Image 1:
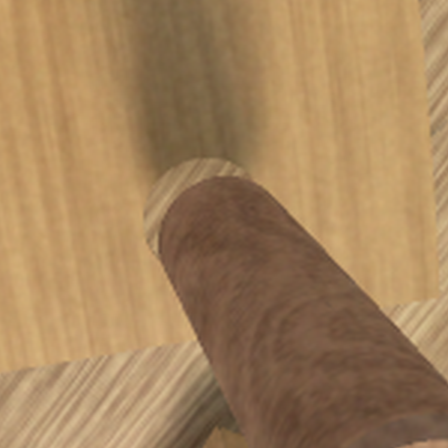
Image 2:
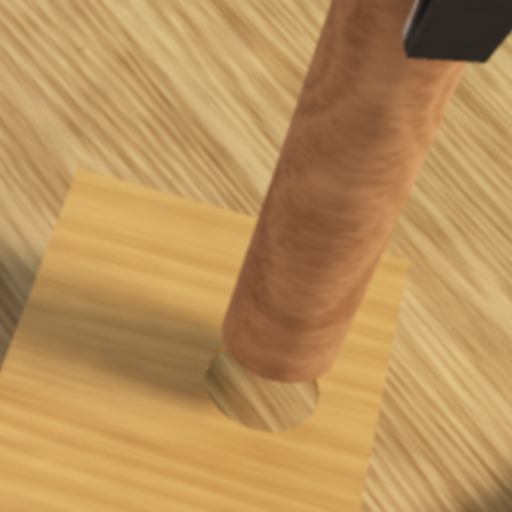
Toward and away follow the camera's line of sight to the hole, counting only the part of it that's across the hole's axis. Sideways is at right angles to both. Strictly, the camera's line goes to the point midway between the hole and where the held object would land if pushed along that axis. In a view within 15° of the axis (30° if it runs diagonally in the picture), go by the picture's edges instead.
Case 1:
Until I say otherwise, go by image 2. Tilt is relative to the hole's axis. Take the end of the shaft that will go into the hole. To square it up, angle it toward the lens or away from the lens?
Away from the lens
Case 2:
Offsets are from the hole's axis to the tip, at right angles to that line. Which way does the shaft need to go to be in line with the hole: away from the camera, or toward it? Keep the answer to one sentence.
It needs to go toward the camera.
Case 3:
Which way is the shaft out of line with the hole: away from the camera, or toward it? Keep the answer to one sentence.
It is out of line away from the camera.
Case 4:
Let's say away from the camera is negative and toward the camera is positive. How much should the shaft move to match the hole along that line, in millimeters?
+1.2 mm
